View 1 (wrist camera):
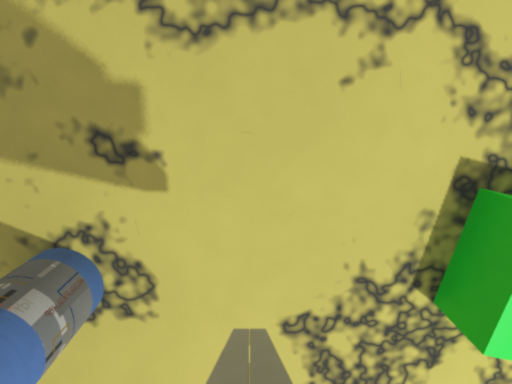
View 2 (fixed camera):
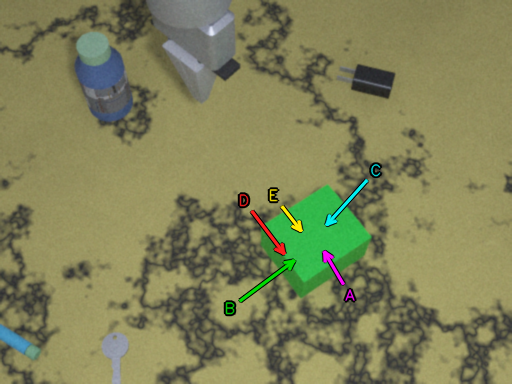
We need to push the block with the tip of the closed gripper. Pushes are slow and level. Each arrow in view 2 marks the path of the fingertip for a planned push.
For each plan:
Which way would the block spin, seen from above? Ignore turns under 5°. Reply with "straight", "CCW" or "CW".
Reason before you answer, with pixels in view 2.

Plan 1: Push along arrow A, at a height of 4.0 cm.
Center of mass: [314, 241]
Path: [342, 283] to [324, 252]
Looking along the push, its line passes 0.2 cm left of the center of mass.
That leaves almost no lever to turn it.
Answer: straight
